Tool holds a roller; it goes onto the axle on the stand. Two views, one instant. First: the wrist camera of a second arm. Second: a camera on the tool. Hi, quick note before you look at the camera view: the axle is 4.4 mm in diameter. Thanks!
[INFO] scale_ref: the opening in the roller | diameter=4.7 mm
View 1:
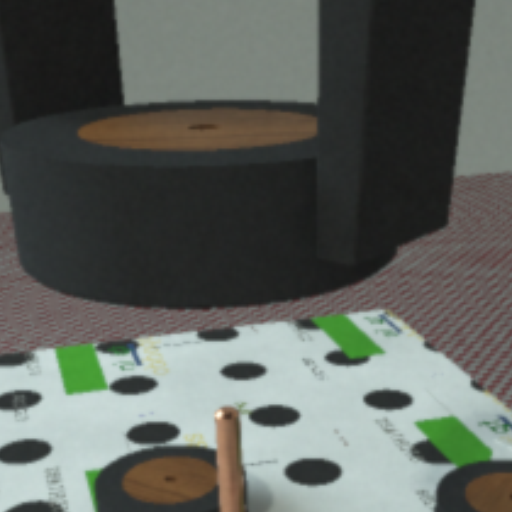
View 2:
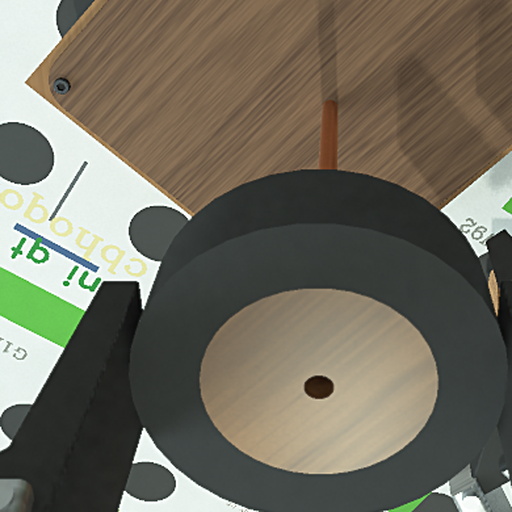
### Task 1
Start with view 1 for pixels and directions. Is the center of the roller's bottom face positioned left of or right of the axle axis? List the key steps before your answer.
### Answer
Leading end at [211, 249], axle at [227, 409]
Gap along the axis ≈ 27.7 mm
Pushed straight on, it lands at [220, 412]
Its miss has a component of 7.3 px left
Scale that way ≈ 5.86 px/mm
Offset = 7.3 / 5.86 = 1.2 mm
Final answer: left

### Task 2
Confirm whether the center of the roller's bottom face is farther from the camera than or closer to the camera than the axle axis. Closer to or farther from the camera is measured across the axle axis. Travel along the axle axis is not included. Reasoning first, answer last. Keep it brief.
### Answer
View 1: leading end at [211, 249], axle at [227, 409]
View 2: leading end at [321, 317], axle at [325, 228]
Let g be the gap along the axis, d the offset away from view 1's camera, and s the offset to the right in view 1
s ≈ -1.2 mm
In view 1 it looks 24.7 mm out along the axis: 0.91 g + 0.42 d = 24.7
In view 2 it looks 15.3 mm out along the axis: 0.5 g - 0.61 d - 0.61 s = 15.3
Solving: g = 27.7 mm, d = -1.2 mm
Final answer: closer
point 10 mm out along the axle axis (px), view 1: [224, 354]
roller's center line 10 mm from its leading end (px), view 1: [207, 182]
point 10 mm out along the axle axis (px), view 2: [324, 254]
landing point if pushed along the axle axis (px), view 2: [324, 235]
